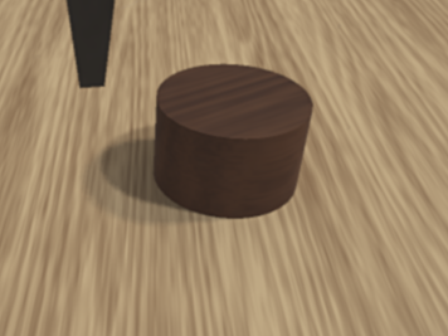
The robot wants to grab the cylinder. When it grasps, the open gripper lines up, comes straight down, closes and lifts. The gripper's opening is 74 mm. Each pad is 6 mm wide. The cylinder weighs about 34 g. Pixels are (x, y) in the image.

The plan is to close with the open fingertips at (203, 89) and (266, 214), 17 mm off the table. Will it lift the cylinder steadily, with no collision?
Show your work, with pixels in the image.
Way in: clear.
The fingers overlap it by 14 mm from their tips.
Width at the pads: 48 mm
Once gripped, the pads press on it head-on.
Weight: about 34 g
Center of mass: (228, 137), 1 mm horizontally from the middle of where it's gripped
The pads can hold that.
Answer: Yes.
